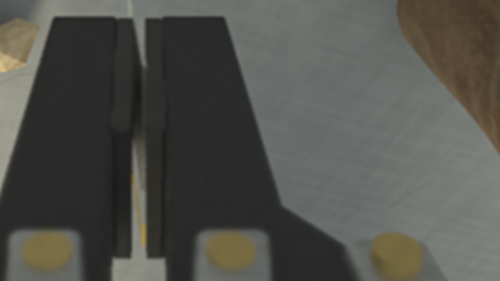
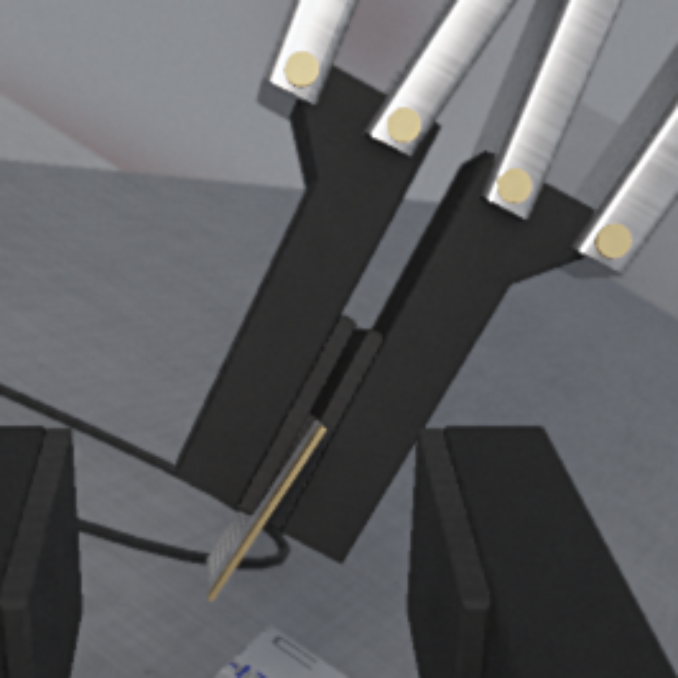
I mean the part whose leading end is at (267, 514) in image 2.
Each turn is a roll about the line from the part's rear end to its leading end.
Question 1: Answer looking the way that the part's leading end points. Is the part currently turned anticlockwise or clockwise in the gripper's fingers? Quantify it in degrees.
Anticlockwise, 5.1°
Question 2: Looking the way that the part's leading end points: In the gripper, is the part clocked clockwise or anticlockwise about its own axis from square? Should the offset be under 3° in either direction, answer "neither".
Anticlockwise
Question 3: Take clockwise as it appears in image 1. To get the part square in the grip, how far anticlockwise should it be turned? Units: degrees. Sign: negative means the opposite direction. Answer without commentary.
-5.1
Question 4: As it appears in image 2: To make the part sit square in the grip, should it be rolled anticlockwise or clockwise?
Anticlockwise
